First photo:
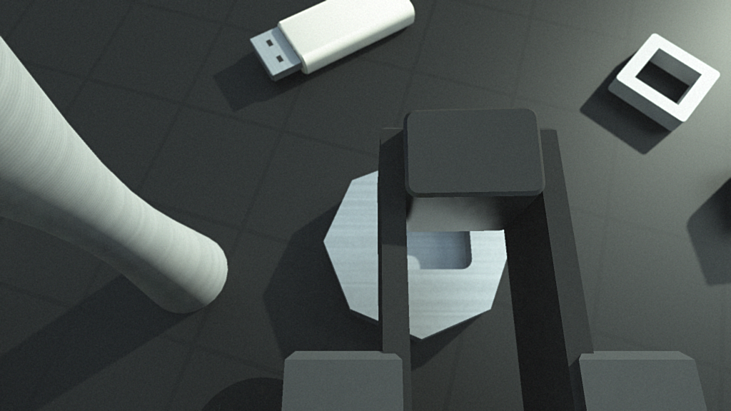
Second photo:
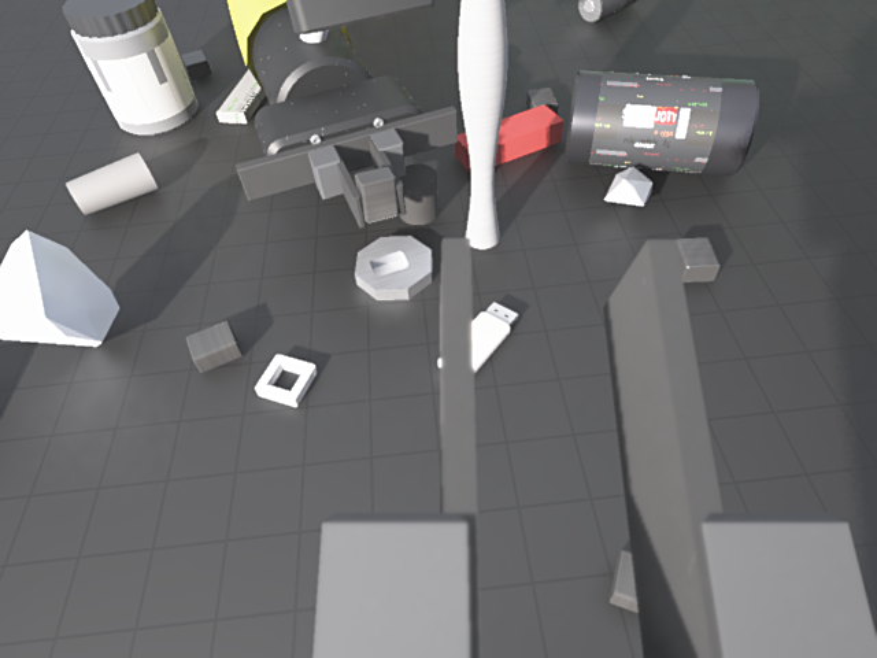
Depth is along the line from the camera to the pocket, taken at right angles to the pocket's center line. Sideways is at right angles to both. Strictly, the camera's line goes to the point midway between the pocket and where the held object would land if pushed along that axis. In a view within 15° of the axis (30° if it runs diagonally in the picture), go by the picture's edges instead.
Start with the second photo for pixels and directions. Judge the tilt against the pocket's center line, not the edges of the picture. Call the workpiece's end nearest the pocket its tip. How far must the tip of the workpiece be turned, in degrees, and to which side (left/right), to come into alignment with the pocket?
2 degrees, right
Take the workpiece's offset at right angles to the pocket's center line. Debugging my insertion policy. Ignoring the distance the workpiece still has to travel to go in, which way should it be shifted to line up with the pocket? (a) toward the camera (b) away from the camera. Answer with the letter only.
a
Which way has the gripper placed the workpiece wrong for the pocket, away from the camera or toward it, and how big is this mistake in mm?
Away from the camera, 2.3 mm.
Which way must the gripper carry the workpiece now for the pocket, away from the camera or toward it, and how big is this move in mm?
Toward the camera, 2.3 mm.
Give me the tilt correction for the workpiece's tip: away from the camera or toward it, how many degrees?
Away from the camera, 6°
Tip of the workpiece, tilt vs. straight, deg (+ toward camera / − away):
6°
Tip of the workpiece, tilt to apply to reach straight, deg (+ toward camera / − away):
-6°
